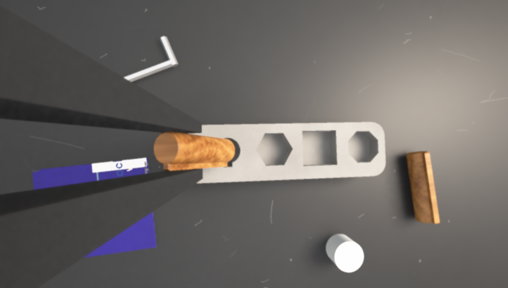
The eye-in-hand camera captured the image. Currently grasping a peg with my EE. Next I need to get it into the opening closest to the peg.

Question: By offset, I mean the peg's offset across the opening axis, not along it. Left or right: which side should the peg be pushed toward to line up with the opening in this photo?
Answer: right

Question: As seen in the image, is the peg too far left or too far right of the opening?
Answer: Too far left

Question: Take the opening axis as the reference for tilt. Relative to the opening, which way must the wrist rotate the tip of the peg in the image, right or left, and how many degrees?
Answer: Left, 28 degrees

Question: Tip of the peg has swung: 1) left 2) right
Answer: 2

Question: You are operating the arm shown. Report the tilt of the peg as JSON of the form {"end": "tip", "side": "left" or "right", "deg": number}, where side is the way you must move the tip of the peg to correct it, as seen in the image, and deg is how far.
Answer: {"end": "tip", "side": "left", "deg": 28}
